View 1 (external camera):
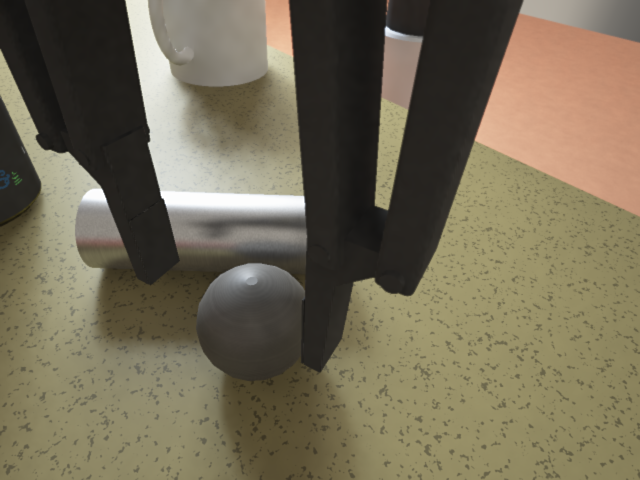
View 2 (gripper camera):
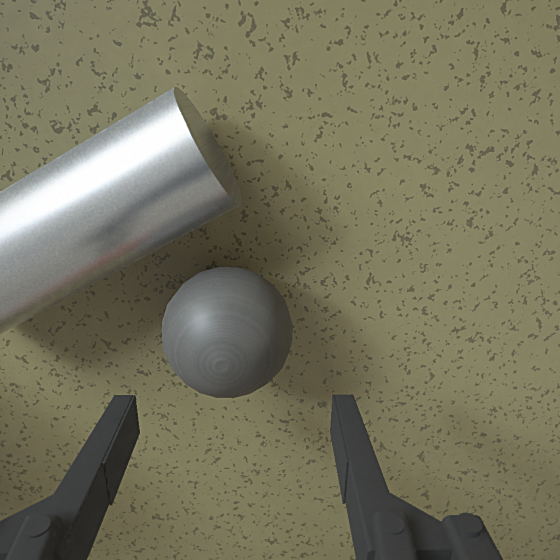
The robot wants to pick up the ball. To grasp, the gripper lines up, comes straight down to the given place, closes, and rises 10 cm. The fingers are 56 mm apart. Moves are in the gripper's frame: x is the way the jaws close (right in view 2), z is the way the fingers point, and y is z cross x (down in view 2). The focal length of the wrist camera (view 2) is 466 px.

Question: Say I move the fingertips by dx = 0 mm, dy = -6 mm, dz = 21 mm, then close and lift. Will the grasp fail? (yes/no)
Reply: no

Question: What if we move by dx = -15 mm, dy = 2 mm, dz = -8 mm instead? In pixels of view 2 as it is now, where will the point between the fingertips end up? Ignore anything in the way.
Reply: [178, 438]

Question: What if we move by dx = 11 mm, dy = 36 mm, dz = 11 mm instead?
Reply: [273, 481]
